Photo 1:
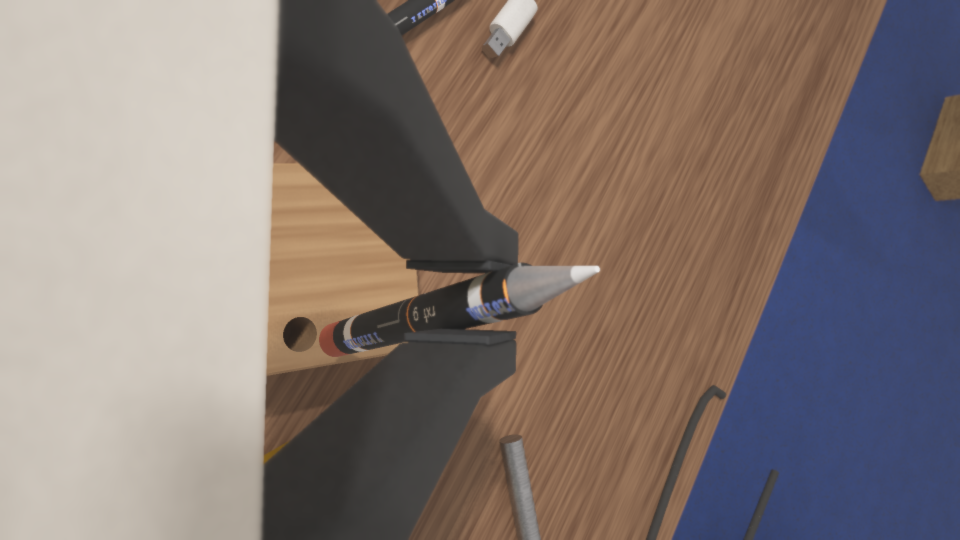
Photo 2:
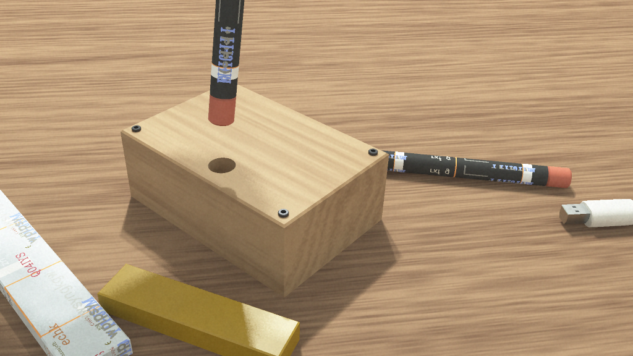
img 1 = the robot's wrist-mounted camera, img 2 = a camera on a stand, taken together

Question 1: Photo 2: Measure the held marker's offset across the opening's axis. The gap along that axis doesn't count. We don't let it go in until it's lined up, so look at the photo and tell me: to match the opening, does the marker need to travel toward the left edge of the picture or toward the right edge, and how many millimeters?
Toward the left edge, 0.8 mm

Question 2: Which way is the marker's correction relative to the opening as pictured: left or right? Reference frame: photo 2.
Left

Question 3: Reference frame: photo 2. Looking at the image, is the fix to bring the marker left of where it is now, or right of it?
The fix is to bring it left.

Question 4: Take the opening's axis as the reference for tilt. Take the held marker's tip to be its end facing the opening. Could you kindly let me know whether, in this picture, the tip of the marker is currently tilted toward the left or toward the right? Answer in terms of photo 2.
The tip is tilted toward the left.

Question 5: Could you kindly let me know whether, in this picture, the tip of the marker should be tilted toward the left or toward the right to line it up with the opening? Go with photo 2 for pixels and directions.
The tip should be tilted toward the right.

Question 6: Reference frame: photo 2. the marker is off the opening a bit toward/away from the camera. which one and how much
toward, 2.2 mm

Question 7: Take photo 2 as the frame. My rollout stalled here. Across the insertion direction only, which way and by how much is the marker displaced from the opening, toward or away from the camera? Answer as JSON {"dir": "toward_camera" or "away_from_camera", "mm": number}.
{"dir": "toward_camera", "mm": 2.2}

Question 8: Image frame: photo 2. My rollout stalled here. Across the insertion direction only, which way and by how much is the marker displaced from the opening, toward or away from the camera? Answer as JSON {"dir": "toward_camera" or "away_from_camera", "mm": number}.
{"dir": "toward_camera", "mm": 2.2}

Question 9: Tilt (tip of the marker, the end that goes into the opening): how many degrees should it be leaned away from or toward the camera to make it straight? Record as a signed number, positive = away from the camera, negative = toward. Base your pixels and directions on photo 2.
7°
